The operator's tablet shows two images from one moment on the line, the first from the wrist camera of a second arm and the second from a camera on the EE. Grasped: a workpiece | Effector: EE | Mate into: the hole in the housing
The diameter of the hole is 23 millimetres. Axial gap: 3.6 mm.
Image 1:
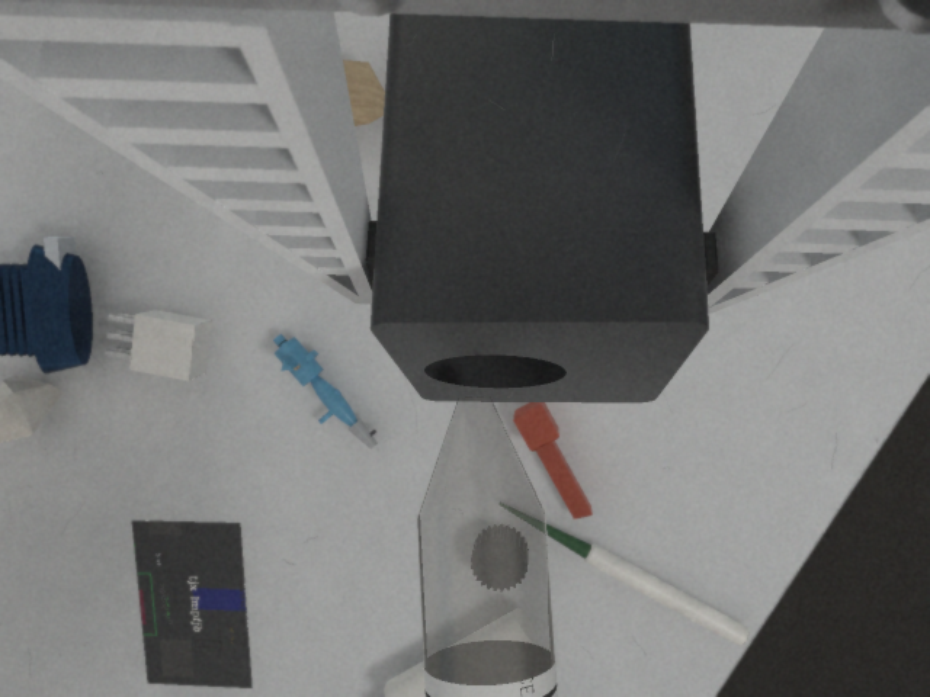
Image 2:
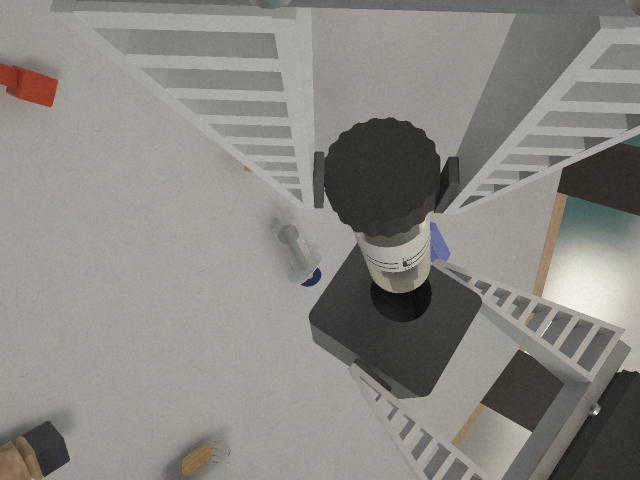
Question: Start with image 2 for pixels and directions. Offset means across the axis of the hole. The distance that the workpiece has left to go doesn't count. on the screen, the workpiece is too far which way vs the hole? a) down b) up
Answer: b

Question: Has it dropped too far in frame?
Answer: No

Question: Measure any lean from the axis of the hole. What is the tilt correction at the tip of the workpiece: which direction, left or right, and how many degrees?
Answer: Left, 11°

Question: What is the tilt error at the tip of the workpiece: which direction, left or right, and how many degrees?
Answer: Right, 11°

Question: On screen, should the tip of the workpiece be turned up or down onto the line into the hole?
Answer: up

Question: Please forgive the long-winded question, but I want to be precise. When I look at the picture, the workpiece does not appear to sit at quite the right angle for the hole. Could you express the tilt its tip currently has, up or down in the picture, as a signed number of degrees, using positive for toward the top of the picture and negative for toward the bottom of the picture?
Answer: -3°
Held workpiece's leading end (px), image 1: [474, 397]
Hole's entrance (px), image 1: [495, 373]
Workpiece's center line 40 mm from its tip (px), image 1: [488, 647]
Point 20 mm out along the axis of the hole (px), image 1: [493, 498]
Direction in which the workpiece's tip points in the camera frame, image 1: [-0.06, -1.00, 0.08]
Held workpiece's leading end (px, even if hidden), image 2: [402, 278]
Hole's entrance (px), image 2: [401, 291]
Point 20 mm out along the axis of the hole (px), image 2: [409, 279]
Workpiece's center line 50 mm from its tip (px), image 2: [392, 228]
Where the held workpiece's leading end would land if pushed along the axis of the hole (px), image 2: [401, 281]
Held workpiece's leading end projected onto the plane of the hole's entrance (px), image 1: [474, 375]

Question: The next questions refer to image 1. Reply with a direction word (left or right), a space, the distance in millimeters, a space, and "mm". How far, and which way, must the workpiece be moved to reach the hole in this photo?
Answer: right 3.3 mm

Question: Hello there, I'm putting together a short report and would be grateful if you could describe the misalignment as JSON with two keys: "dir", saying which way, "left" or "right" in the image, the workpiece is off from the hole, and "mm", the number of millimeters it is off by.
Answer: {"dir": "left", "mm": 3.3}
